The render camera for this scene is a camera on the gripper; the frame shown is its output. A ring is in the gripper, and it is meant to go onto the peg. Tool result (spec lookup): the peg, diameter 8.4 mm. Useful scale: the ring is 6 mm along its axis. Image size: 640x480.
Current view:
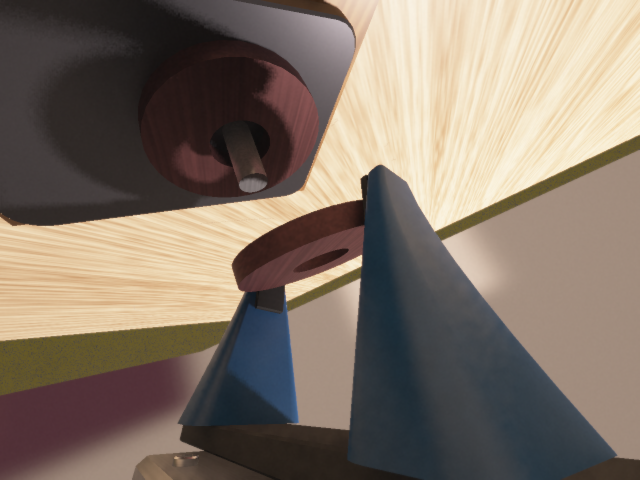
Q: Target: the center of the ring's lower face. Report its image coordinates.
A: x=313, y=242
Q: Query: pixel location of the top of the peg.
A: x=253, y=183
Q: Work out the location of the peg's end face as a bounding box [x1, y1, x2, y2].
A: [239, 173, 268, 192]
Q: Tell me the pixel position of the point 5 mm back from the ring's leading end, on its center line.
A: x=319, y=256
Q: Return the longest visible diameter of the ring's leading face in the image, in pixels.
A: 170 px
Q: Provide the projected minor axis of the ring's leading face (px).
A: 45 px
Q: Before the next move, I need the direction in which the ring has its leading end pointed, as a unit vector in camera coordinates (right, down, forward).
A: [-0.36, -0.90, 0.23]
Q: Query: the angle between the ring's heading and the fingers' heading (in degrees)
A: 28 degrees
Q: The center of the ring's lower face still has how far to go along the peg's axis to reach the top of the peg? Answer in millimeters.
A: 18.5 mm
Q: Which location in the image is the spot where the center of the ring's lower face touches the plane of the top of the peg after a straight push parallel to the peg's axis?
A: x=294, y=194
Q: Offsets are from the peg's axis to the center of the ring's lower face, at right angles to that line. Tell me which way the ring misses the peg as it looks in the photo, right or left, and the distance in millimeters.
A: Right, 10.6 millimeters
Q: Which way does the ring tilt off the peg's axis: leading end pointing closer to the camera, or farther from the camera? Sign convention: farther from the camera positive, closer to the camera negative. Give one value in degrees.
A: -6
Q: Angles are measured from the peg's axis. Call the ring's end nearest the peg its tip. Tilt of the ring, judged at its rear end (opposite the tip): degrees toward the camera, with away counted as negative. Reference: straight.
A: -6°
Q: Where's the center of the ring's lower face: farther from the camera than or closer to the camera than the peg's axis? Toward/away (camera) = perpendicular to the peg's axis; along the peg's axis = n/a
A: Farther
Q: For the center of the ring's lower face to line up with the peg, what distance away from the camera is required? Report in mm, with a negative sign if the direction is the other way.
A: -13.1
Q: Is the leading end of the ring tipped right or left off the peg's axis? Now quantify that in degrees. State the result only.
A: 0 degrees
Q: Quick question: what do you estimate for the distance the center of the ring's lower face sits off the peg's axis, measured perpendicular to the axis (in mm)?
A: 16.8 mm
